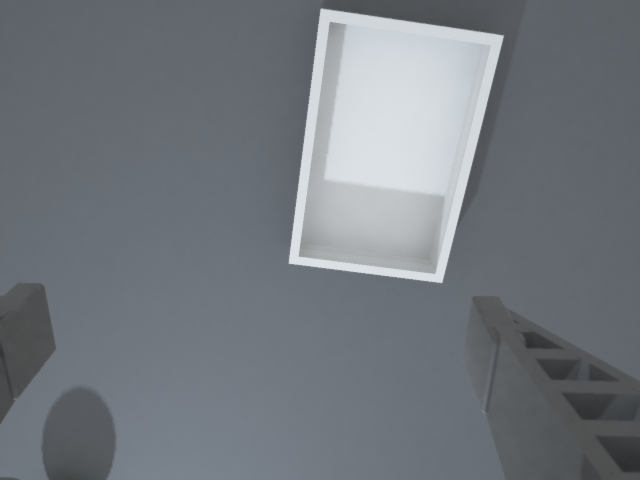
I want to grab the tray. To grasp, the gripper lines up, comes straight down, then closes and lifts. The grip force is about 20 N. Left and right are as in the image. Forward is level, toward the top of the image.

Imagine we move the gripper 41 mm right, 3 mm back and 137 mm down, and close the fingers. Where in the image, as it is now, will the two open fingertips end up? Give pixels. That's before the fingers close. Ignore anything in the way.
[292, 156] and [488, 162]

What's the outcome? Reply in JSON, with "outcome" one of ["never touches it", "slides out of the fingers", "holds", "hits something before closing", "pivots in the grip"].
{"outcome": "holds"}

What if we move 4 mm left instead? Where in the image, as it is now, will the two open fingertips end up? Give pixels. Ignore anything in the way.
[32, 317] and [447, 328]

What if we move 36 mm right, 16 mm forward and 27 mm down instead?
[245, 199] and [602, 209]

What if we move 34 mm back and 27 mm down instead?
[119, 373] and [431, 382]

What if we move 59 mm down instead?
[141, 214] and [421, 222]
